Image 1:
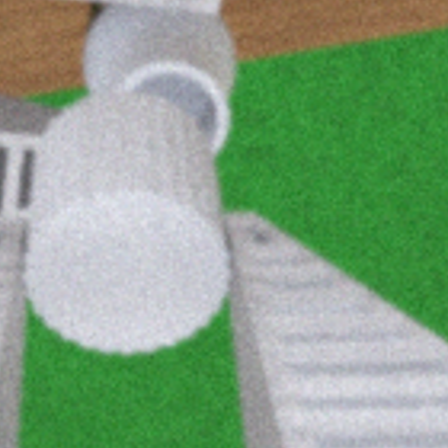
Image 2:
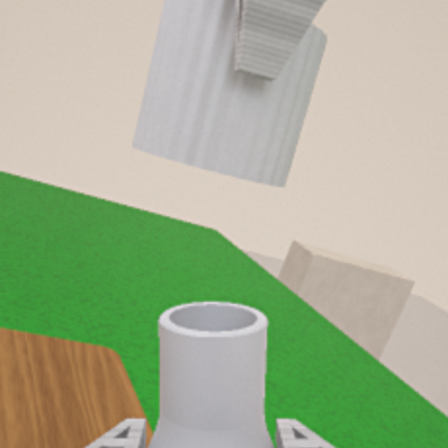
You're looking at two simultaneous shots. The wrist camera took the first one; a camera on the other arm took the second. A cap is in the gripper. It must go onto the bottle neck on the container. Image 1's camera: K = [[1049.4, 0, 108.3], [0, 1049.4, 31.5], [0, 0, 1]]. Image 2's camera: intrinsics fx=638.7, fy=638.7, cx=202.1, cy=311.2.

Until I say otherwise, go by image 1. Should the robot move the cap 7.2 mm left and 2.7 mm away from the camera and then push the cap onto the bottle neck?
Not yet. That move goes the wrong way. Swing the cap's rear end 14.2 deg towards the camera, pivoting on its leading end. Shift the cap 7.2 mm right and 2.7 mm away from the camera. Then push it straight on.
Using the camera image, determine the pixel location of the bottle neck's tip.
(168, 120)
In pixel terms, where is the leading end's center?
(124, 167)
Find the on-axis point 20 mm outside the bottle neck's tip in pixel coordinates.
(176, 164)
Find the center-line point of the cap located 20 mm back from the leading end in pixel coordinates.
(126, 265)
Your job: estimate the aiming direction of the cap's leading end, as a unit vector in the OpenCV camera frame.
[0.00, -0.46, 0.89]
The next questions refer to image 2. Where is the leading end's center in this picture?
(208, 166)
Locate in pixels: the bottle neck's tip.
(213, 317)
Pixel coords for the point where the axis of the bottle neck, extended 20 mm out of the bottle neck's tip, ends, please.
(214, 204)
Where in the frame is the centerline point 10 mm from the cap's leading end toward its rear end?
(225, 100)
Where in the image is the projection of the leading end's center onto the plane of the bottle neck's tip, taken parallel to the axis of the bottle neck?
(207, 331)
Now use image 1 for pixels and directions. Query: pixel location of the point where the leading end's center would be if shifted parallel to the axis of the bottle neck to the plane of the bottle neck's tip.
(122, 108)
